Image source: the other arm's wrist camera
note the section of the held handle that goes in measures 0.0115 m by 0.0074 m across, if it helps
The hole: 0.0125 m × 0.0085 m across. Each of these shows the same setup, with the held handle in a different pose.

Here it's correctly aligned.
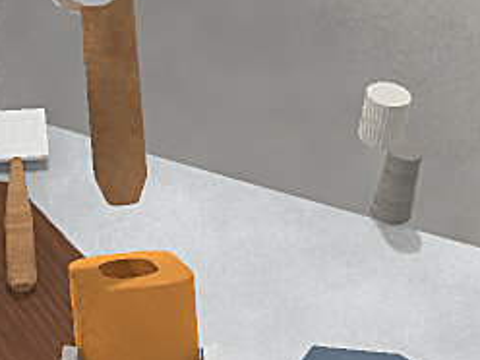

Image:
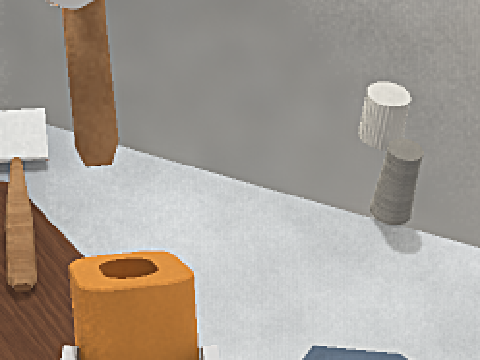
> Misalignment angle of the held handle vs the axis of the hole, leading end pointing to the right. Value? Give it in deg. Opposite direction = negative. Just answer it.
1
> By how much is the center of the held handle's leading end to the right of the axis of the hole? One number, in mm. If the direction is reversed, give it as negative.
-3.3
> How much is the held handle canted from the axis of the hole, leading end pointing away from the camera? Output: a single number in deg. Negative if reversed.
-7
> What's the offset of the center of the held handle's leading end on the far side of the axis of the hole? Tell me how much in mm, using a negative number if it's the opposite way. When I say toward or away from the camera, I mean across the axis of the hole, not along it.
23.4
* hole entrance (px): [127, 267]

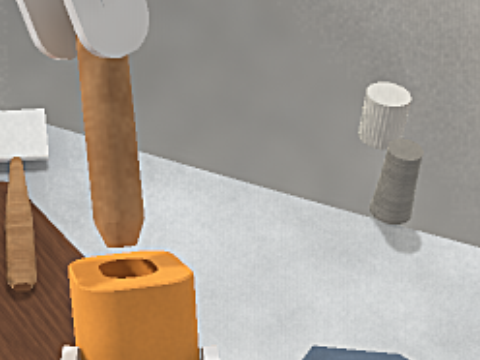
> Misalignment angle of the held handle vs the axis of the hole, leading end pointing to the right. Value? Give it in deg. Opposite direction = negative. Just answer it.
1
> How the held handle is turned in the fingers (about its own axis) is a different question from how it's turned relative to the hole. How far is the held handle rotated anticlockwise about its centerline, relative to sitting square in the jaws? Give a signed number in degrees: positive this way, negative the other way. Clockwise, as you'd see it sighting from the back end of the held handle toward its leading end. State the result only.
-25
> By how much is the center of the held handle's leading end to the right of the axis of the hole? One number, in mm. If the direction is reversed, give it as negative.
-0.7
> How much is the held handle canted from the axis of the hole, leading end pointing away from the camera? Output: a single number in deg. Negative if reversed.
-7
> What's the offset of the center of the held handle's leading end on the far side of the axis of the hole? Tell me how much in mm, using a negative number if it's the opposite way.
1.8
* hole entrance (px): [127, 267]

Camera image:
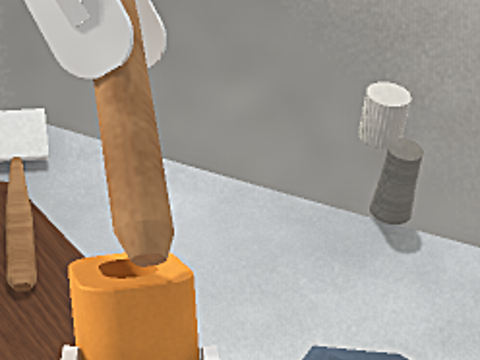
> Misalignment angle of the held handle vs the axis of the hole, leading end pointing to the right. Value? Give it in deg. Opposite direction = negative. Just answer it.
4
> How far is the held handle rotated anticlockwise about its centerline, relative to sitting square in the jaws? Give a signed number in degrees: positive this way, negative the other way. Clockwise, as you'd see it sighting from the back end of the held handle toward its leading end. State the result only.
3
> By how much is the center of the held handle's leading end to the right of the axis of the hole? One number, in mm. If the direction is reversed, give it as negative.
3.1
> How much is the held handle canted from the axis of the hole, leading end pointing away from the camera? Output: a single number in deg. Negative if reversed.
-29
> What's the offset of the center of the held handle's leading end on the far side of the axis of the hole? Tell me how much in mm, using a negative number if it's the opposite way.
-12.5
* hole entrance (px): [127, 267]

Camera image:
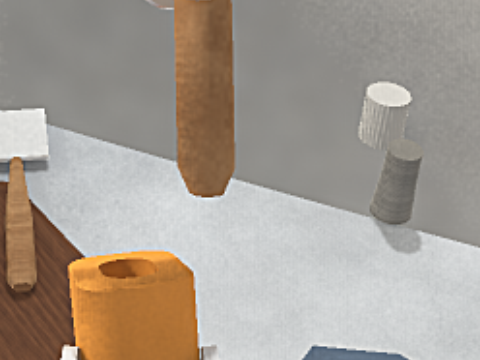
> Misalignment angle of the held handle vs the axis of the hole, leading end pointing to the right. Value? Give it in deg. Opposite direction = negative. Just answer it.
-3
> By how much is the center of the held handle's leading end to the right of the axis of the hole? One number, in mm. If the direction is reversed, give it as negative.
12.8
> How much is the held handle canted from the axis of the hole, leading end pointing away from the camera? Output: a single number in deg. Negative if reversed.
0
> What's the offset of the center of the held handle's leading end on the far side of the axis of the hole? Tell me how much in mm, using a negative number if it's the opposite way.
2.3
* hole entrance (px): [127, 267]

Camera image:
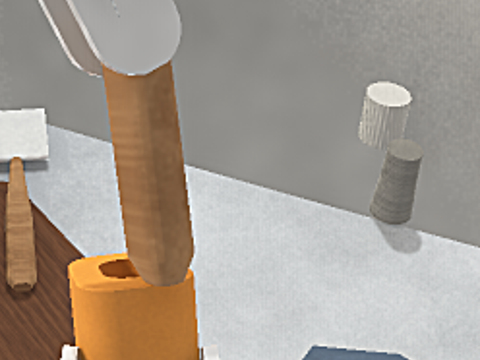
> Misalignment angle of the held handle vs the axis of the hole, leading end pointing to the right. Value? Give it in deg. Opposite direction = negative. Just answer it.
3
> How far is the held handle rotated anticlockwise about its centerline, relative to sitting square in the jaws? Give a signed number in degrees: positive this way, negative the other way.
11
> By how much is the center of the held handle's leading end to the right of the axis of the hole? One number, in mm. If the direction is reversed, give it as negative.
5.1
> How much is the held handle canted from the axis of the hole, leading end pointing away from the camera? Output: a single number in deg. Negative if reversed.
1
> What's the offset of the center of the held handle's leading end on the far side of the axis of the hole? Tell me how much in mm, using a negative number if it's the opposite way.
-10.2
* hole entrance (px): [127, 267]

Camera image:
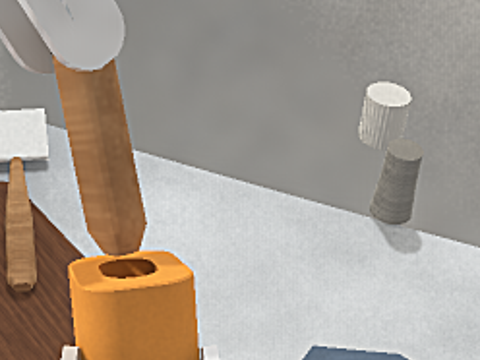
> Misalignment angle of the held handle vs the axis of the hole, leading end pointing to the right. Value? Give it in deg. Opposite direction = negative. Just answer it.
7
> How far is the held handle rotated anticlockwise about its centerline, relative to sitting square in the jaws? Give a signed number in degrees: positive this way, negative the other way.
0
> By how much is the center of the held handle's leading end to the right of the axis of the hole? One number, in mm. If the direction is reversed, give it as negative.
-0.7
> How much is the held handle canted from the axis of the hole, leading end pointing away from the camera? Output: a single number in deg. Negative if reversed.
0
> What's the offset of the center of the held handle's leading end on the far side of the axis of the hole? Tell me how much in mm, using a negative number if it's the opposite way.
3.6
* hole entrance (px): [127, 267]
